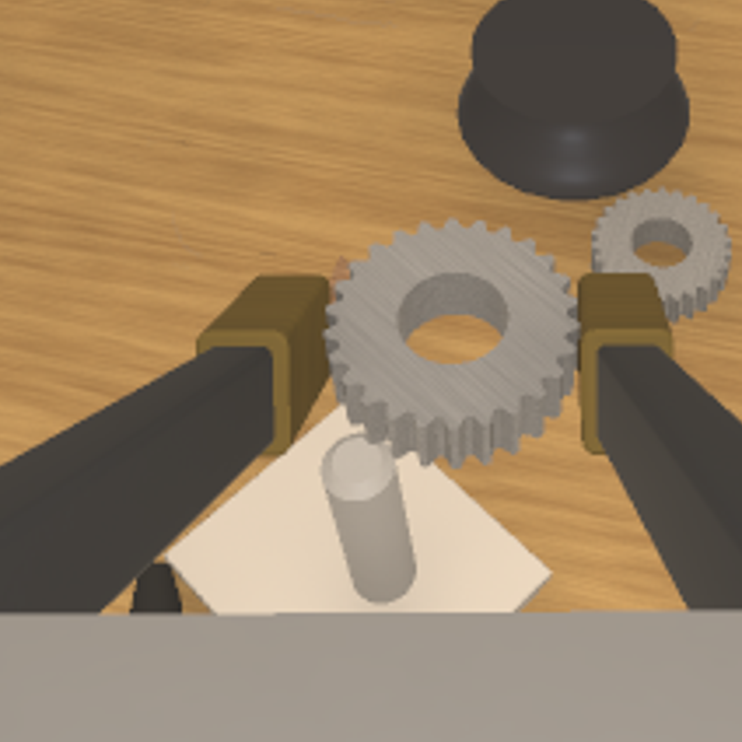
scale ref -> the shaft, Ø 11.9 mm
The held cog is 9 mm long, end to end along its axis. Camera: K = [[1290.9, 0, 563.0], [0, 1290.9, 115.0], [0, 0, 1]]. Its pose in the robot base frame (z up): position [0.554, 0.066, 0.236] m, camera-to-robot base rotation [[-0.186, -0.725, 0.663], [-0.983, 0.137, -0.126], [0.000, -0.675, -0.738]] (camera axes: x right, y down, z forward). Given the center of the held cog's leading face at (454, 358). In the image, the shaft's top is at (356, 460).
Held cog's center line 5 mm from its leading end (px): (453, 335)
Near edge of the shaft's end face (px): (359, 482)
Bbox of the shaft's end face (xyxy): [331, 438, 381, 483]
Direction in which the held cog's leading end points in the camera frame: [-0.04, 0.70, 0.71]
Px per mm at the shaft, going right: 6.4
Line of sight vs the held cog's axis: 34°
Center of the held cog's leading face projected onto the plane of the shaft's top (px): (474, 524)
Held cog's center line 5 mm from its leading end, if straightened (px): (452, 336)
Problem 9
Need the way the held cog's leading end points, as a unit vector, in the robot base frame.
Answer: [-0.03, 0.04, -1.00]
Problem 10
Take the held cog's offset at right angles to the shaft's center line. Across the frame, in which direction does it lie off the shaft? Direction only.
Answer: right
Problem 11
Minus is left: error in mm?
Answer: 16.0 mm
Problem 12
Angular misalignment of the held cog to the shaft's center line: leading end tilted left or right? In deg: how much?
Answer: Left, 2°
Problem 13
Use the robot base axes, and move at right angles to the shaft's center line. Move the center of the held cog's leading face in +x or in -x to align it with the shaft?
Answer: +x
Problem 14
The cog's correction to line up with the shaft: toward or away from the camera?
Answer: Away
